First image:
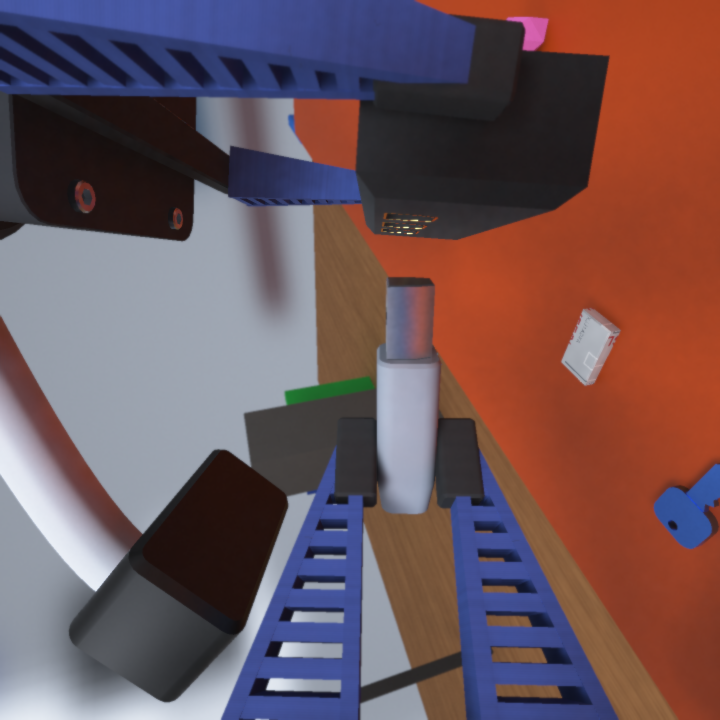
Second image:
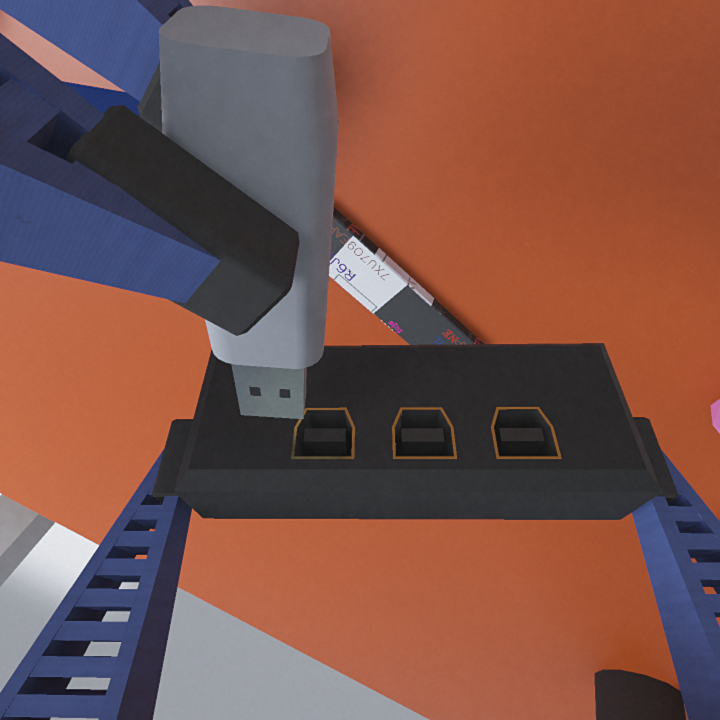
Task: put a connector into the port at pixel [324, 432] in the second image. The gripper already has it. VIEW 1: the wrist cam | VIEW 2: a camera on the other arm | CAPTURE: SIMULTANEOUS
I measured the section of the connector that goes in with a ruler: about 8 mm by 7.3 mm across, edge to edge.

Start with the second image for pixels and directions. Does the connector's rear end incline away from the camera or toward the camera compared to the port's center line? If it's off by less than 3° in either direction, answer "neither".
neither
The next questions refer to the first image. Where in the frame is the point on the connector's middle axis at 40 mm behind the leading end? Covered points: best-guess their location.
(404, 492)
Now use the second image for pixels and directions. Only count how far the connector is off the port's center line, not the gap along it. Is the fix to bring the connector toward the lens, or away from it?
Toward the lens, 2 mm.
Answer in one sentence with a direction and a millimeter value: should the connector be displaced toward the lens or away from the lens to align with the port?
It should be displaced 2 mm toward the lens.
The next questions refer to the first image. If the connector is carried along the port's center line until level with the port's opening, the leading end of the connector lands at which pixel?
(416, 214)
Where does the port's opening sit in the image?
(409, 217)
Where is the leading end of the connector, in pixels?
(409, 280)
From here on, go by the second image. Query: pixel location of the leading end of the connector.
(276, 395)
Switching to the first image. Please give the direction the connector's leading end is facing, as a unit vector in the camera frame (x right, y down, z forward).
[-0.01, -0.94, -0.34]
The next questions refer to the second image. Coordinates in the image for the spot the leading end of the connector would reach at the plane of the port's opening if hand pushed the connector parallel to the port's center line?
(288, 429)
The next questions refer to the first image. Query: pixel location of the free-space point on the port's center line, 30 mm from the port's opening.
(394, 391)
